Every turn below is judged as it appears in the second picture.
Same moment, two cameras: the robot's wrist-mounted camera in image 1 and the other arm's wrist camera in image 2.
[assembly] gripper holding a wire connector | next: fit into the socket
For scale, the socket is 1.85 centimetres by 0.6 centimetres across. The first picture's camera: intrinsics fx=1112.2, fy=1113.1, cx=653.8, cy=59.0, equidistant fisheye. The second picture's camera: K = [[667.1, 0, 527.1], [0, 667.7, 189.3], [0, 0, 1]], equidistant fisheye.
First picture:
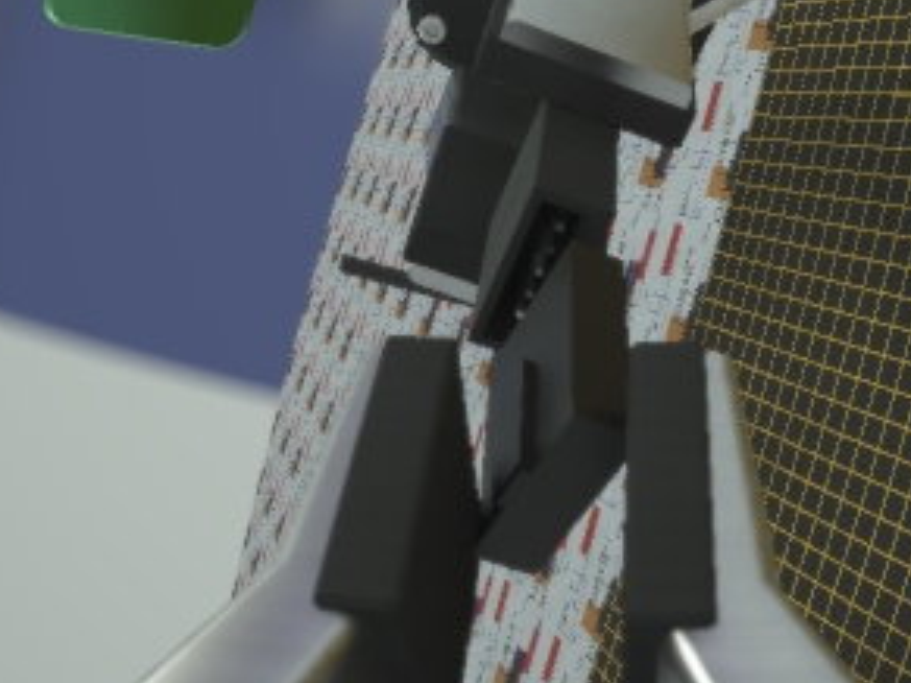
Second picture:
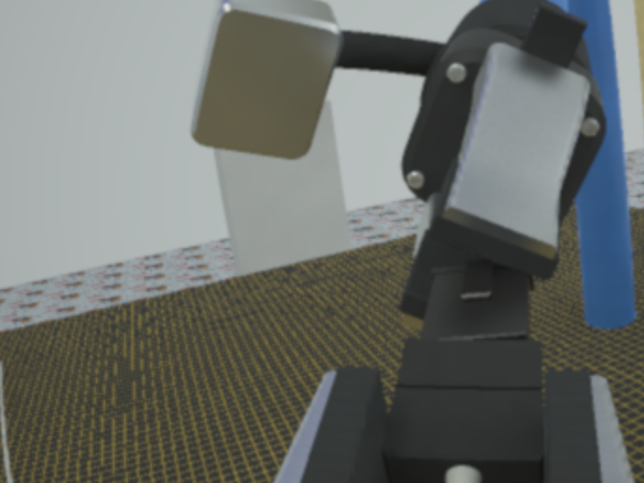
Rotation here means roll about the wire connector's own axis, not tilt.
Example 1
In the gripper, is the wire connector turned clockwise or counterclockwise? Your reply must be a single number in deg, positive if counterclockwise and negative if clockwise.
29
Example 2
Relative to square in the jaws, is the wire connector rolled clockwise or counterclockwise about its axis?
counterclockwise
